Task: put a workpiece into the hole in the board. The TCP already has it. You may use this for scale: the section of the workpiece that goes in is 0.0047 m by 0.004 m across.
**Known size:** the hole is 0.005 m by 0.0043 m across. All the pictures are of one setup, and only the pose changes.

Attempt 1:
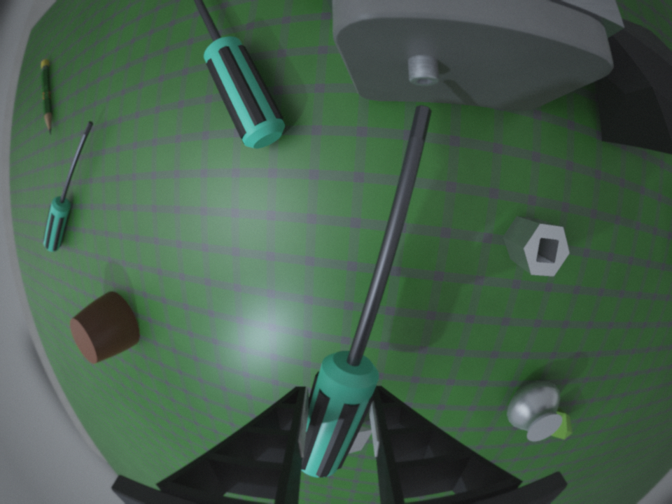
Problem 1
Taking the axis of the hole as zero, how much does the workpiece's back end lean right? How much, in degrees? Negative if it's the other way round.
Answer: -13
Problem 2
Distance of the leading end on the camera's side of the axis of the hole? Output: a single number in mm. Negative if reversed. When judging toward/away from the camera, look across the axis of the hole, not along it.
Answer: -2
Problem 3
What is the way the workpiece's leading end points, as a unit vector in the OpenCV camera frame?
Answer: [0.24, -0.95, -0.21]

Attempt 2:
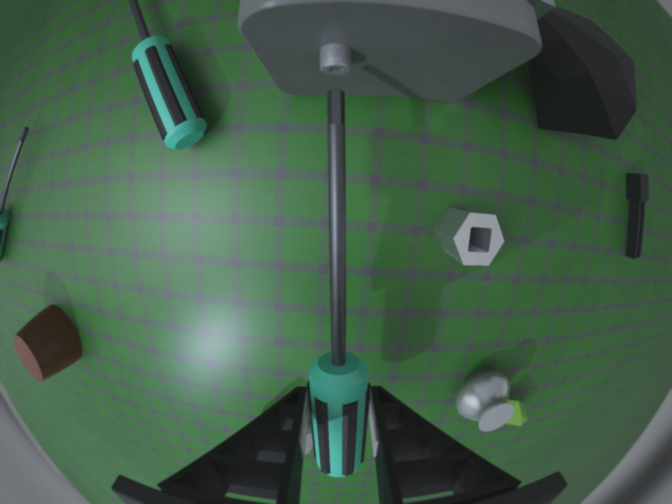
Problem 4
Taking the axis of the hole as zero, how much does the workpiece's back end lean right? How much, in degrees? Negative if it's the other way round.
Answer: 0
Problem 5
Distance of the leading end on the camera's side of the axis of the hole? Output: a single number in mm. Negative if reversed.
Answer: 0
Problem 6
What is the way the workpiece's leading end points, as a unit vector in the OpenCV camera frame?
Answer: [-0.01, -0.97, -0.25]

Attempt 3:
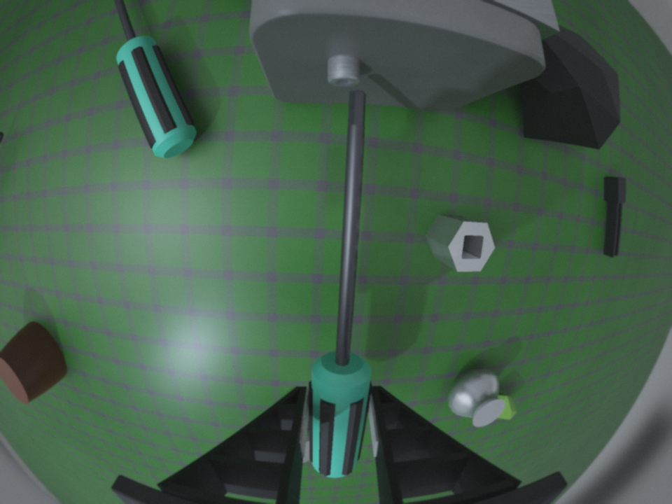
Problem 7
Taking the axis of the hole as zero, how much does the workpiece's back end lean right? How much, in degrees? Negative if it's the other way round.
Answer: -3
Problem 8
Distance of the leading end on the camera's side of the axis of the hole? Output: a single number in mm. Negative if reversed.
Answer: -2
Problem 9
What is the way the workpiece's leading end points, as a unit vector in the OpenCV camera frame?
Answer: [0.05, -0.97, -0.24]

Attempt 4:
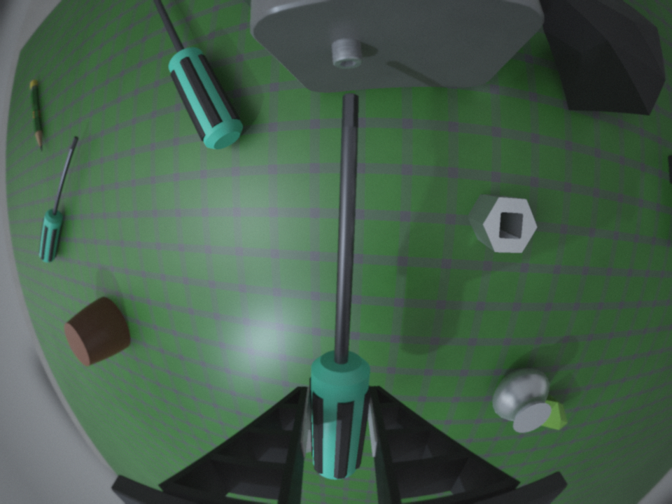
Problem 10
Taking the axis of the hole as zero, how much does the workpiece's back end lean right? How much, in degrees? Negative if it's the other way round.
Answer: -5
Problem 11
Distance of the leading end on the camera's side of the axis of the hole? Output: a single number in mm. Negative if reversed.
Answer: 0
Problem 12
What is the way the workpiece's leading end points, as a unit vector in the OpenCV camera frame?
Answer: [0.03, -0.98, -0.21]

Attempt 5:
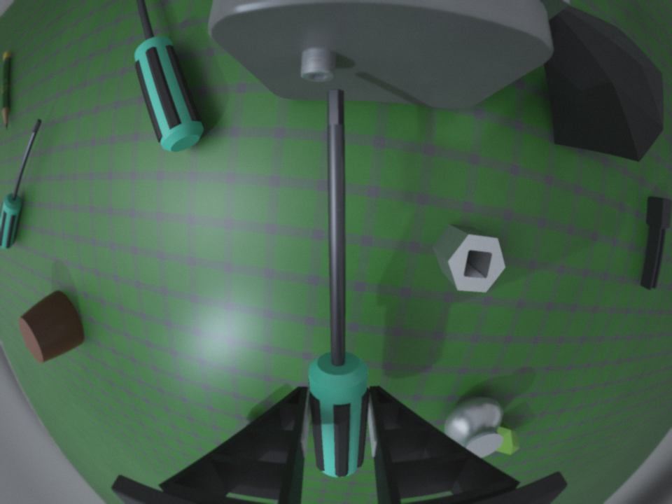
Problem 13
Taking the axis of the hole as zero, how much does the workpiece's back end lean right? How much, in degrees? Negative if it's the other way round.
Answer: 3
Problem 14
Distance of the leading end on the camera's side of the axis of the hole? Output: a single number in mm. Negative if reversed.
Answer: -5
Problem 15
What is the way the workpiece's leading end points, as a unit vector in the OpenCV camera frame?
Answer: [-0.01, -0.97, -0.25]

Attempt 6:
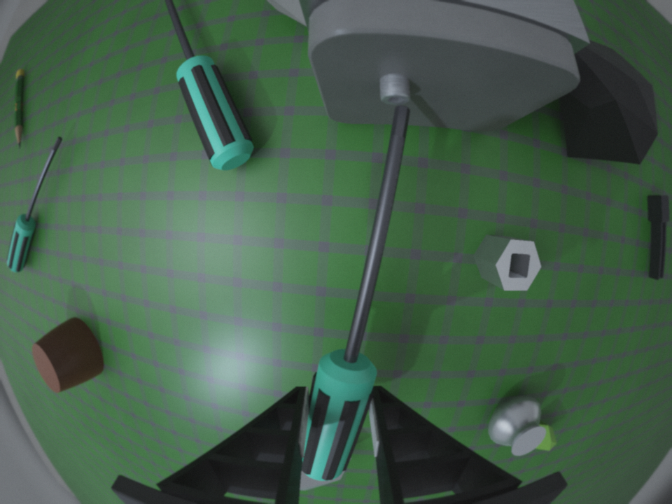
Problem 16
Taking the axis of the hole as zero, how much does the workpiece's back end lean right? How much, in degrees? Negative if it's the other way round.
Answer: -11
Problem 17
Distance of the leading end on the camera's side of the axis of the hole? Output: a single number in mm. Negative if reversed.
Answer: -5
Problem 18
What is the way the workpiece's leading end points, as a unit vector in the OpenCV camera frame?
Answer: [0.19, -0.97, -0.16]

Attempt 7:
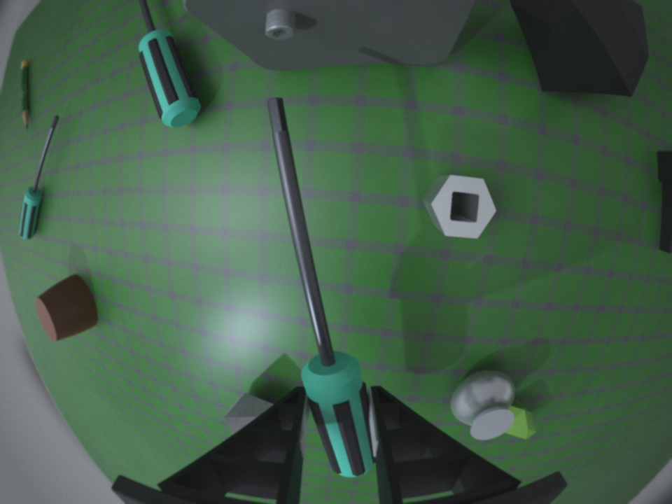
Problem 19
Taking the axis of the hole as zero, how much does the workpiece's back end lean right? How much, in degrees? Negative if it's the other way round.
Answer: 9
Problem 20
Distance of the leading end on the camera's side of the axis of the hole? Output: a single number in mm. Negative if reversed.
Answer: -2
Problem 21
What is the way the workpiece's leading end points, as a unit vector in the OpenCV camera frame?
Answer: [-0.18, -0.96, -0.23]

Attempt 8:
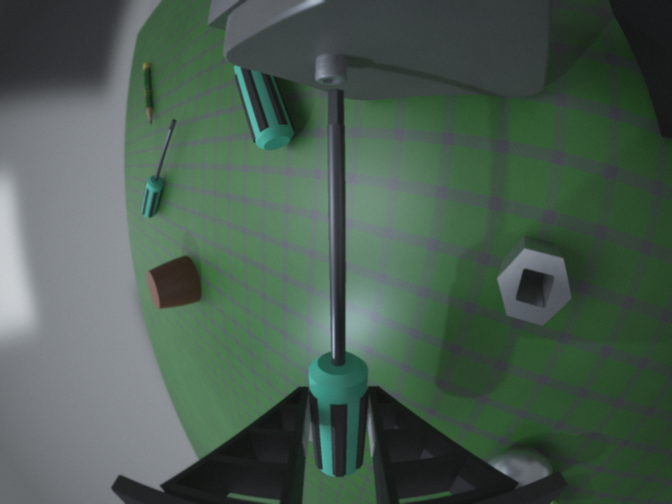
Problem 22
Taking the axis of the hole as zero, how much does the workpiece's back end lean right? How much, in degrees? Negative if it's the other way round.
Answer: 2
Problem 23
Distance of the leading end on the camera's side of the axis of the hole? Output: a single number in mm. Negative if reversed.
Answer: -1
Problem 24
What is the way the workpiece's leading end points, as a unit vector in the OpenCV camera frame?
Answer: [-0.01, -0.97, -0.25]
